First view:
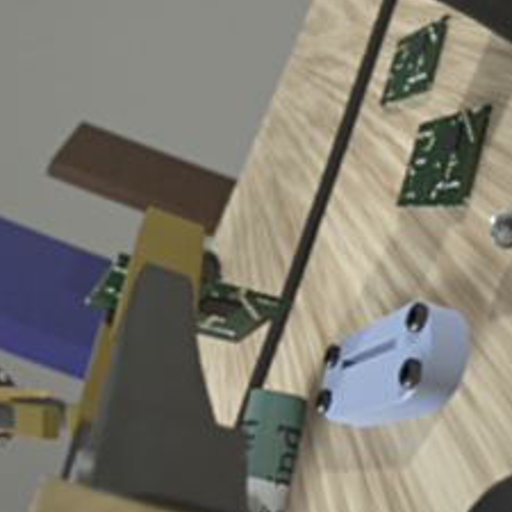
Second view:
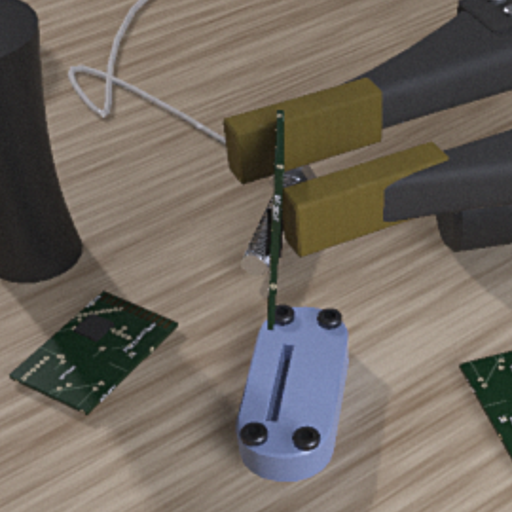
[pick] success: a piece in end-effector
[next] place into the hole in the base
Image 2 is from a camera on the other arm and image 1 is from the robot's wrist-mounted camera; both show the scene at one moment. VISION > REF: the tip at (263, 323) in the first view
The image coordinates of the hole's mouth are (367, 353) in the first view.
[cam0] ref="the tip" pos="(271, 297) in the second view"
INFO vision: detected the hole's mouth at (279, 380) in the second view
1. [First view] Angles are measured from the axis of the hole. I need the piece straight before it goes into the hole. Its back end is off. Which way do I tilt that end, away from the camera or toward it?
Away from the camera.
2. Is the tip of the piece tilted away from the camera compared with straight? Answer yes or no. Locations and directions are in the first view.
yes
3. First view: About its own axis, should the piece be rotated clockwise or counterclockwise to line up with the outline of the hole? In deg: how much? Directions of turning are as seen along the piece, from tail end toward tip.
Clockwise, 9 deg
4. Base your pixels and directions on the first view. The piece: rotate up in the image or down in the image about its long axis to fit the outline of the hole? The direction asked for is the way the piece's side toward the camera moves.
Down
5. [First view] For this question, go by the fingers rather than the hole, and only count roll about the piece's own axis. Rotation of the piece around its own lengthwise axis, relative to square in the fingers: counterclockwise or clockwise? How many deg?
Clockwise, 26 deg
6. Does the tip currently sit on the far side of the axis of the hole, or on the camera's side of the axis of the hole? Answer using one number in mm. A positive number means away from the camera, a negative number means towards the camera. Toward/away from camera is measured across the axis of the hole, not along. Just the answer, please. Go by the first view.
0.0
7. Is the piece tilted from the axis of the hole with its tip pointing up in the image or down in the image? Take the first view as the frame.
Up
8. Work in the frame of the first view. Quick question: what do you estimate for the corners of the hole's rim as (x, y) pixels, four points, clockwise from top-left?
(343, 359), (396, 336), (394, 347), (341, 369)
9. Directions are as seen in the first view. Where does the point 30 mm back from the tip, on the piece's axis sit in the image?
(140, 291)
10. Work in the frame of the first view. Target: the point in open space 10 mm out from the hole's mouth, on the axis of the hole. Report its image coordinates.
(330, 343)
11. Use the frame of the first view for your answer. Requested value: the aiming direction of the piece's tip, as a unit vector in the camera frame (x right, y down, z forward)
[0.90, 0.34, 0.28]
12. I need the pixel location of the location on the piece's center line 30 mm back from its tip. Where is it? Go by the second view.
(278, 178)
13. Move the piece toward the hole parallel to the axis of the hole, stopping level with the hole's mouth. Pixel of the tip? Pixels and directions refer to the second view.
(279, 380)
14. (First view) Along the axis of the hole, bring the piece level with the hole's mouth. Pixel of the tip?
(367, 353)
